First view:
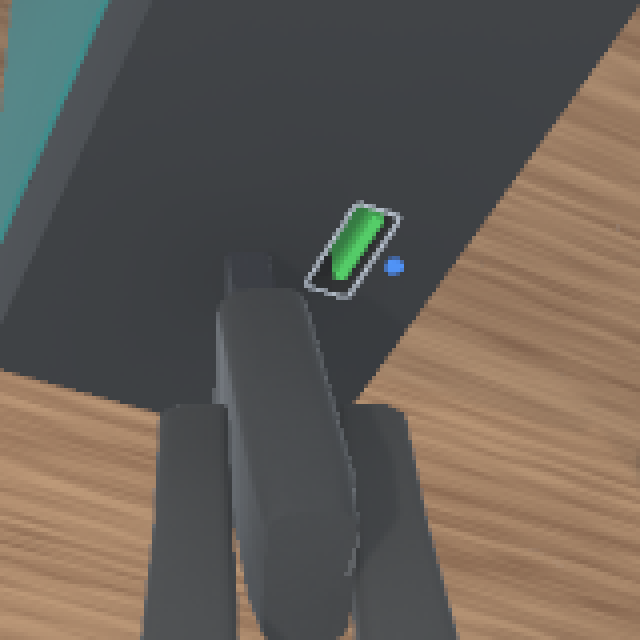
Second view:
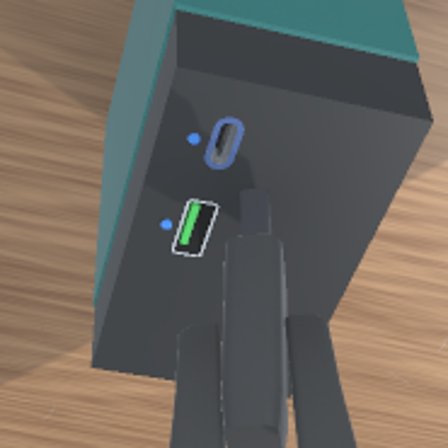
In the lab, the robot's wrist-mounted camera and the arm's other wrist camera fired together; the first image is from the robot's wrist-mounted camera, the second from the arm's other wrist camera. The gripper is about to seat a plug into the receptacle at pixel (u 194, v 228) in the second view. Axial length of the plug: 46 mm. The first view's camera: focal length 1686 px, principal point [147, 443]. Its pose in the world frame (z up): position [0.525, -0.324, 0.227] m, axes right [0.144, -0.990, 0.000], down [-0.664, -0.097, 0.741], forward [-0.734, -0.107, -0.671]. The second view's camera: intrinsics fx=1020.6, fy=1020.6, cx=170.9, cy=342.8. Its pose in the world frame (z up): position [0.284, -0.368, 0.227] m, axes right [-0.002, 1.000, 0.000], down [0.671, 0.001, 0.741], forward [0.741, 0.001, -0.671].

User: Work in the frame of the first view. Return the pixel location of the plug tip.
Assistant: [245, 297]
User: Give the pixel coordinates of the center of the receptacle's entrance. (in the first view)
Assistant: [351, 251]
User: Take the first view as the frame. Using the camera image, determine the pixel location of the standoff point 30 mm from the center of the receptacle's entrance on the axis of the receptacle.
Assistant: [376, 455]
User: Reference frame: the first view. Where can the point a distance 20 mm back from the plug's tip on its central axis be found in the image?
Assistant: [269, 404]
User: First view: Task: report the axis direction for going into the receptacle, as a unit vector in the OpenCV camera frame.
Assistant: [0.00, -0.74, 0.67]
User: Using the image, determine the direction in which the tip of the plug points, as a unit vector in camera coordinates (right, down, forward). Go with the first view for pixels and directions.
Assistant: [-0.08, -0.61, 0.79]
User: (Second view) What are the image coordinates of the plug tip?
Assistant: [257, 210]
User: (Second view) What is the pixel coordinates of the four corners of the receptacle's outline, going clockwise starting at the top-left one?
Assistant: [190, 200], [216, 205], [198, 255], [173, 250]
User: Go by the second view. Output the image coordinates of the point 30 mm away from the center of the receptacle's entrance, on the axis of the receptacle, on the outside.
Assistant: [197, 352]
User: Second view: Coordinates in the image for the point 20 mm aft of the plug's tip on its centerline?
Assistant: [256, 305]
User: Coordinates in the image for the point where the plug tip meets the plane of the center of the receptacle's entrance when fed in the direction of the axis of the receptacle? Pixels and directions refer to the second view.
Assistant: [256, 202]
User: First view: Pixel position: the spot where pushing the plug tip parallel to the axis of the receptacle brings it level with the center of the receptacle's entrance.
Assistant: [244, 283]
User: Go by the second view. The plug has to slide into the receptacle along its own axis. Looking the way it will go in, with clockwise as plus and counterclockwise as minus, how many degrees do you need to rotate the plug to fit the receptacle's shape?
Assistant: +22°
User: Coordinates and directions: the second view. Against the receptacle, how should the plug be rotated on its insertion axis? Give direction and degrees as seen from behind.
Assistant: Clockwise 22°
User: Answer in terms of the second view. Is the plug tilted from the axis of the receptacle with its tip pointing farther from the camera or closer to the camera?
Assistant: closer
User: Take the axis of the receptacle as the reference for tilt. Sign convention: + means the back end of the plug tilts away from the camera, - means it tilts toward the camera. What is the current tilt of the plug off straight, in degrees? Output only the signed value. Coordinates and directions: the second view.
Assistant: +10
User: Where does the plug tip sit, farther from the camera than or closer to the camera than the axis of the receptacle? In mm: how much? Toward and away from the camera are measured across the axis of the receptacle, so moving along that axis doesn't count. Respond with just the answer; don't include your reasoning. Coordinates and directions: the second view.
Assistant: 5 mm closer
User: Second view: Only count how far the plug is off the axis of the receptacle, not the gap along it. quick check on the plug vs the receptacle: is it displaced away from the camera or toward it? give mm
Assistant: toward the camera, 5 mm
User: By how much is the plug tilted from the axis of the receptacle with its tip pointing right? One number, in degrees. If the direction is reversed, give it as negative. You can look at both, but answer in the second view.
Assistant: 4
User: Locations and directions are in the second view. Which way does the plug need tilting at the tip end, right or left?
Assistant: Left
